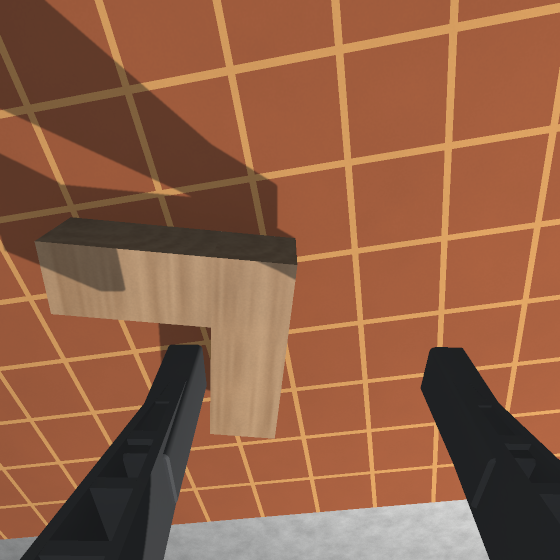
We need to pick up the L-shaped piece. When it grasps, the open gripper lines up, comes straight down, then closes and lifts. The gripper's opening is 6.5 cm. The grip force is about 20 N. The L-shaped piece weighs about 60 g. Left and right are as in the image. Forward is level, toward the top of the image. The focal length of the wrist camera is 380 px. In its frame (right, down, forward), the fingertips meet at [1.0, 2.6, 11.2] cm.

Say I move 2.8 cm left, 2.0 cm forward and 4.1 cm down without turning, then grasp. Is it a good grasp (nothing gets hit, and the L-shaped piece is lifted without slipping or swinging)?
No.
